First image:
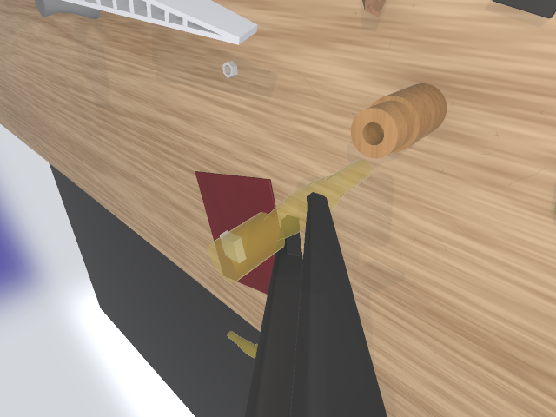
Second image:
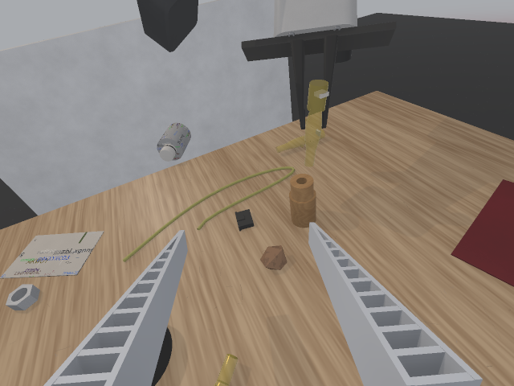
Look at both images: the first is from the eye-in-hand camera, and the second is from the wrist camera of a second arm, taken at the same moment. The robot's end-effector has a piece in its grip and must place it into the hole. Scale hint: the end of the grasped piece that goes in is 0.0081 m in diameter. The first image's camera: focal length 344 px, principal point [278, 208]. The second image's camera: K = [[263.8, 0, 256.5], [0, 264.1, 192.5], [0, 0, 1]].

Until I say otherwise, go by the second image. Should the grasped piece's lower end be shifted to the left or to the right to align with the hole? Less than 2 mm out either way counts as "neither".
left
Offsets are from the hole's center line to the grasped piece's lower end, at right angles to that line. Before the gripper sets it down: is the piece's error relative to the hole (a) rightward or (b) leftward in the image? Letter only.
a
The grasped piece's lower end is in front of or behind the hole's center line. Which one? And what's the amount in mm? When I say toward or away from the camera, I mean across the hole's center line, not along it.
behind, 8.4 mm
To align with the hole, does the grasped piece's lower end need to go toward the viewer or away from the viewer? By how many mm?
toward, 8.4 mm
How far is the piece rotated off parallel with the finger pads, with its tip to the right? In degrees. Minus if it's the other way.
-7
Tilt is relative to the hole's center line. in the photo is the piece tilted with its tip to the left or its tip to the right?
left
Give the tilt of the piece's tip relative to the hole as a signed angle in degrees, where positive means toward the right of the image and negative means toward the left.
-7°
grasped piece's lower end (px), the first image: [362, 168]
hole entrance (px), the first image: [373, 133]
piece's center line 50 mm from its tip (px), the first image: [270, 230]
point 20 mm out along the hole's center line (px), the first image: [346, 147]
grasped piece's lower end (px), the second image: [309, 164]
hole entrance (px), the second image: [301, 180]
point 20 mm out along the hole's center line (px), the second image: [300, 162]
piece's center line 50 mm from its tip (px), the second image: [315, 109]
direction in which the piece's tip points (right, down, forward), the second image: [0.03, 0.74, 0.67]
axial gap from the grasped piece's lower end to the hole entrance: 11.3 mm
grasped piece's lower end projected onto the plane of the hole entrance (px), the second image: [309, 174]
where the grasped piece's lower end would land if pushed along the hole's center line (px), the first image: [376, 160]
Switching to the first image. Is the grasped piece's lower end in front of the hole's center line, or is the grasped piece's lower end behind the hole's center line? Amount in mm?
behind, 4.6 mm
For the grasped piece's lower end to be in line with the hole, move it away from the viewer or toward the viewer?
toward
